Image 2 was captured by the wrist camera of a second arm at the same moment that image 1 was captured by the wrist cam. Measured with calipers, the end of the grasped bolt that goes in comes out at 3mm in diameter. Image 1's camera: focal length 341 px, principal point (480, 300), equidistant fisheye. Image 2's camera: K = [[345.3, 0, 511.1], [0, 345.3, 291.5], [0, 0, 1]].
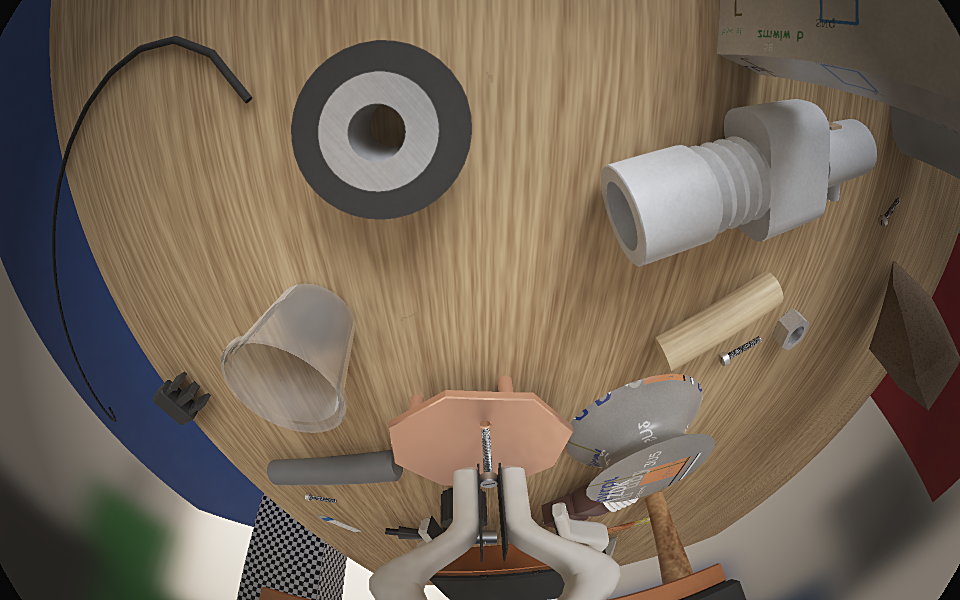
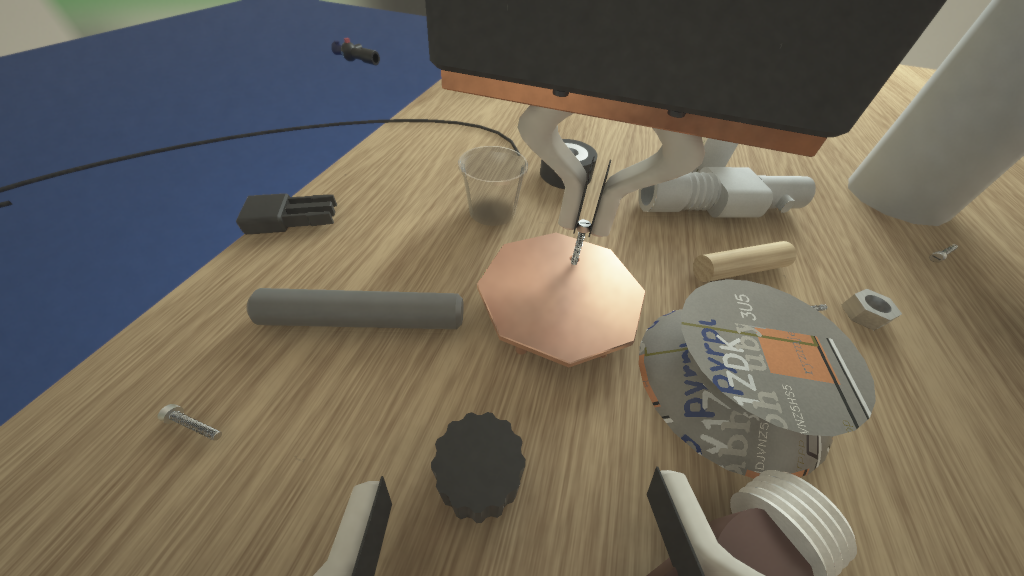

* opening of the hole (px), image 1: (485, 424)
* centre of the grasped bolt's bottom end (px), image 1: (485, 430)
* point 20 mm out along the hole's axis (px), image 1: (488, 477)
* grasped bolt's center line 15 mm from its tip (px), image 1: (487, 466)
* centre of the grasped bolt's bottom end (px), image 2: (573, 263)
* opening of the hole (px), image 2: (574, 258)
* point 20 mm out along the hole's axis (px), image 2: (584, 224)
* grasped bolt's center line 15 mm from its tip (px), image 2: (581, 236)
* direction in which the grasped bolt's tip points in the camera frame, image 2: [-0.08, 0.70, 0.71]
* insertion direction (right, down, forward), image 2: [-0.06, 0.65, 0.76]
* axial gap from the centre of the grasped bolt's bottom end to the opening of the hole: 0.3 mm
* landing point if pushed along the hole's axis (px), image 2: (573, 263)
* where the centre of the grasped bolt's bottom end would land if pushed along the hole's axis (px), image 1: (485, 429)

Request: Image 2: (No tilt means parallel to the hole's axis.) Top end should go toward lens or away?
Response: toward

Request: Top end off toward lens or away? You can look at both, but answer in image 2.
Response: away

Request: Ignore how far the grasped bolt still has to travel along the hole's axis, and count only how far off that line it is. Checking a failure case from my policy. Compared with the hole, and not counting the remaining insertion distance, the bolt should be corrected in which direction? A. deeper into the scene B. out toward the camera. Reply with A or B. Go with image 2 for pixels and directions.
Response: A

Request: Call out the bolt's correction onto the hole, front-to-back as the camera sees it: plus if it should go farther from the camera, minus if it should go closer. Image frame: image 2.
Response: +3.3 mm
